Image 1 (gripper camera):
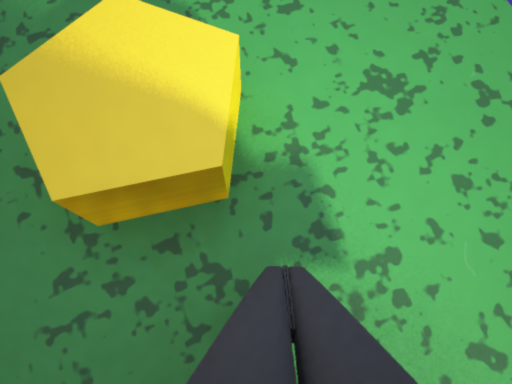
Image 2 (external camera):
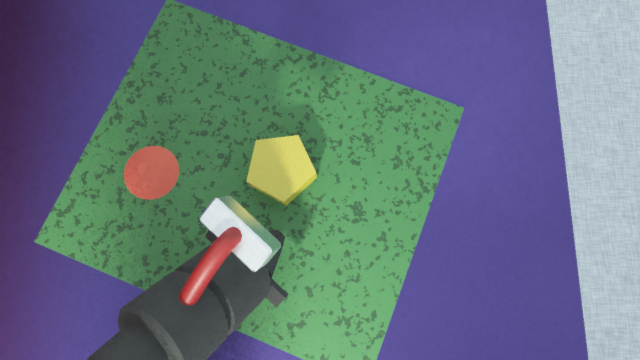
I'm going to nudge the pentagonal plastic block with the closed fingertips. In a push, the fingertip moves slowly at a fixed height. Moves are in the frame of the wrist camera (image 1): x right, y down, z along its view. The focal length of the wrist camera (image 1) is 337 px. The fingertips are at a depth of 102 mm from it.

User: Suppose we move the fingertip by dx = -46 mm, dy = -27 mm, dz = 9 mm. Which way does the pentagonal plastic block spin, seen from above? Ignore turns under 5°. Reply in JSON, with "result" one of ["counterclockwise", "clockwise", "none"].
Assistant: {"result": "clockwise"}

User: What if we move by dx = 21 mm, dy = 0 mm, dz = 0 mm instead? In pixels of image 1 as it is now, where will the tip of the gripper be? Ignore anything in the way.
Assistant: [354, 271]

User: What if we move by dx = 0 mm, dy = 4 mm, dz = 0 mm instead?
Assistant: [284, 285]
